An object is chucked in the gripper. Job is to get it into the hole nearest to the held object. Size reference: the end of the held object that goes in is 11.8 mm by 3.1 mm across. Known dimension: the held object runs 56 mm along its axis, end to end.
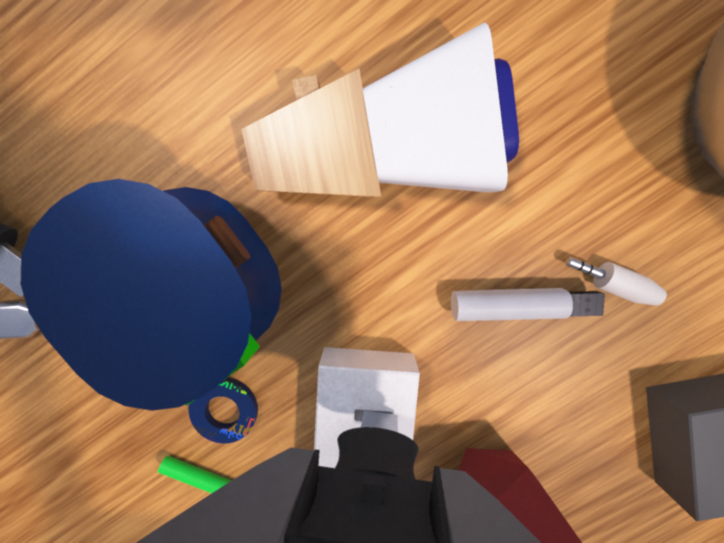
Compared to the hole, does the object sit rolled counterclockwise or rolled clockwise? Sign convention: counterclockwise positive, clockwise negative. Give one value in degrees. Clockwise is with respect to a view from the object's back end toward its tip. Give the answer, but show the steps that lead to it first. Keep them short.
Across its tip, its midline runs from (364, 414) to (396, 418)
Matched to the hole, that would run from (363, 414) to (396, 418)
So it's rolled about 1° clockwise
Final answer: -1
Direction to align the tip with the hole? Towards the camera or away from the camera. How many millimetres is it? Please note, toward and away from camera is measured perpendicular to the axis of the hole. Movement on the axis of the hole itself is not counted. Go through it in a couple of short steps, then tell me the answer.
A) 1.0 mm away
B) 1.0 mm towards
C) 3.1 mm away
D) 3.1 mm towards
Tip at (380, 416), hole at (373, 417)
Gap along the axis ≈ 1.4 mm
Pushed straight in, it lands at (380, 414)
Its miss has a component of 2.7 px towards the camera
Scale that way ≈ 2.69 px/mm
Offset = 2.7 / 2.69 = 1.0 mm
Final answer: A
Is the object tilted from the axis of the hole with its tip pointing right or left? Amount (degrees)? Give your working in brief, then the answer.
Tip at (380, 416)
30 mm back along its center line: (374, 477)
If it were straight, that would be at (383, 477)
The difference has a component of 9.3 px left
At about 3.8 px/mm, that's 9.3 / 3.8 = 2.4 mm
Its back end leans asin(2.4 / 30) = 5° that way, so its tip points right
Final answer: right, 5°
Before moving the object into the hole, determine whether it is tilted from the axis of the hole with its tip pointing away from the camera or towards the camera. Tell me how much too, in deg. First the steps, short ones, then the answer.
If it were straight, the object would be seen about 30° from end-on
It's seen about 30° from end-on
Its back end leans 30 - 30 = 0°
Final answer: 0°
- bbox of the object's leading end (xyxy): [363, 410, 397, 422]
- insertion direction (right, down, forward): [0.02, -0.16, 0.99]
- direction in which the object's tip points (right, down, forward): [0.10, -0.16, 0.98]
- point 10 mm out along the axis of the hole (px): (373, 434)
